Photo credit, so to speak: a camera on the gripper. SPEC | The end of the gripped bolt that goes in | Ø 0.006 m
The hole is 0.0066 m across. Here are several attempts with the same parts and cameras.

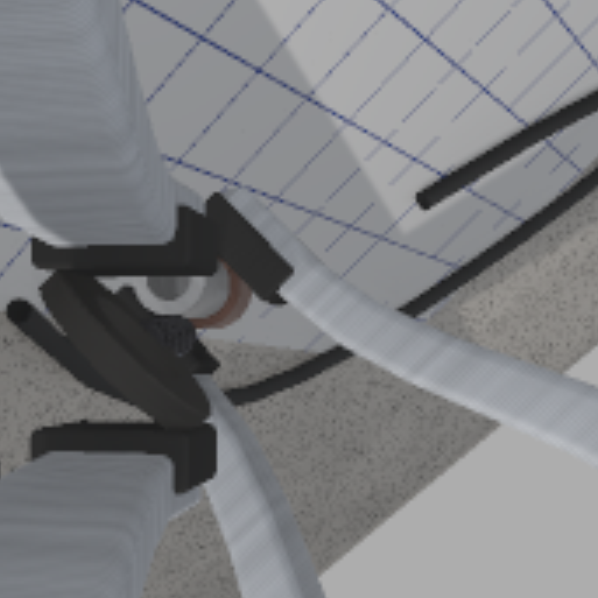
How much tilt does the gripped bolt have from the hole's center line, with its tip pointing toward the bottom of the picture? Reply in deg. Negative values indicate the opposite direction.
-3

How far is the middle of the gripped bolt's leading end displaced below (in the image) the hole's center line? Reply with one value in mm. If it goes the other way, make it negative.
8.3

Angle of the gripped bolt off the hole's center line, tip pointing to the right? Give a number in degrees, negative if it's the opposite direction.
-3

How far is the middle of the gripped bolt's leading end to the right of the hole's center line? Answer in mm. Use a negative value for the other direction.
1.4

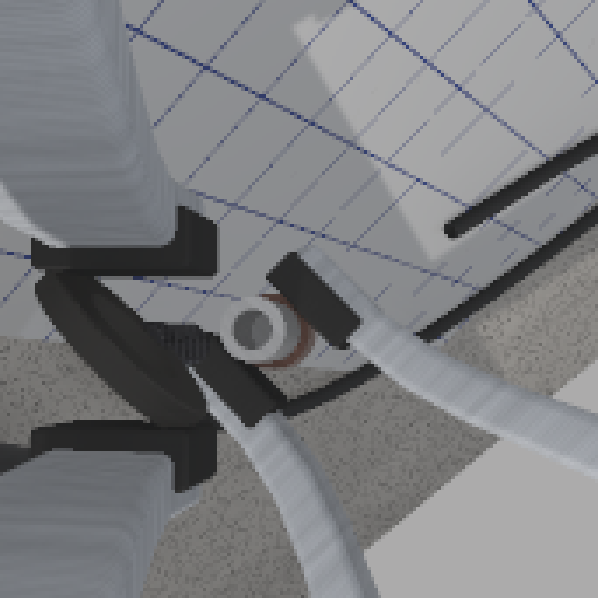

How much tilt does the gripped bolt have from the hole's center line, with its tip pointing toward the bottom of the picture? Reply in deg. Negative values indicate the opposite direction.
-1

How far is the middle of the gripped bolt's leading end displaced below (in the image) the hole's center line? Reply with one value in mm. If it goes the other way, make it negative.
2.6

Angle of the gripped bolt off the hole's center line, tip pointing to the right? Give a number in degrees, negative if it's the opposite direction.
1

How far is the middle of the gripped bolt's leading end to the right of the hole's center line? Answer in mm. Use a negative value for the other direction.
-4.7

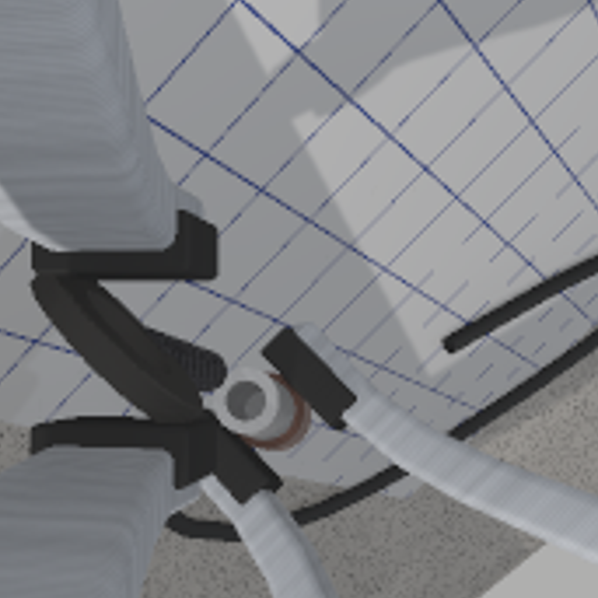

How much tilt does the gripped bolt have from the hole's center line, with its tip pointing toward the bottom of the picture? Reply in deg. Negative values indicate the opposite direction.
0

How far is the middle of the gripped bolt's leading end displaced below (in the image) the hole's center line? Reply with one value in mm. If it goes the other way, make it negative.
-2.3

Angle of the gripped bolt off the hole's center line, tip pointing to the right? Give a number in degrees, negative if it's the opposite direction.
6

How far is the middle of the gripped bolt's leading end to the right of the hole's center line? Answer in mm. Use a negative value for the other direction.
-1.5

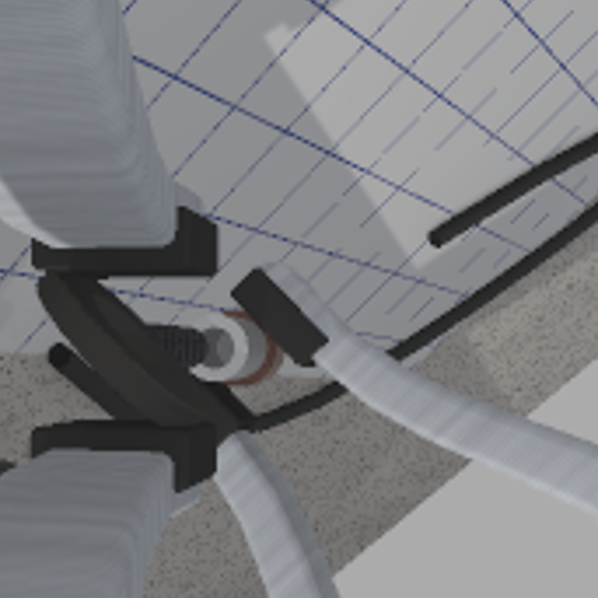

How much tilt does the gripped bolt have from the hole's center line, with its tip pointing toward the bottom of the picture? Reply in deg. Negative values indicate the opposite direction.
0

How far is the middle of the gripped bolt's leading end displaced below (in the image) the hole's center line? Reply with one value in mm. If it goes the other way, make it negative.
0.0

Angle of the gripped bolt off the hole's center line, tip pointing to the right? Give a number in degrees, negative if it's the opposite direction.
0

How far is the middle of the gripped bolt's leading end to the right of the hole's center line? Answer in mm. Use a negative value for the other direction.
0.0

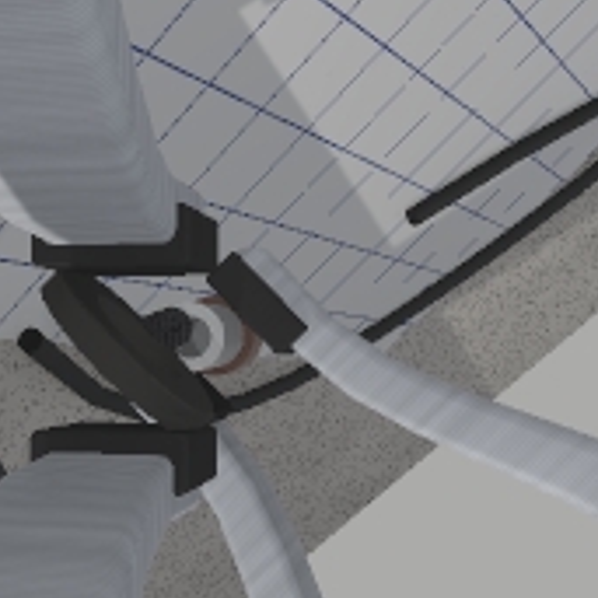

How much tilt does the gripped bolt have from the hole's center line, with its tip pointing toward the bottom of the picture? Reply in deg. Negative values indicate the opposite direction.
-4

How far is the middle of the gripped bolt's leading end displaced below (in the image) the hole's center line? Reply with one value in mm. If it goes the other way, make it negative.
-1.6

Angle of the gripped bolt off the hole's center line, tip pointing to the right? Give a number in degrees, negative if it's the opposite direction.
-3

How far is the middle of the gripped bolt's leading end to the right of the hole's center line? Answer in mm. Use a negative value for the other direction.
-0.2
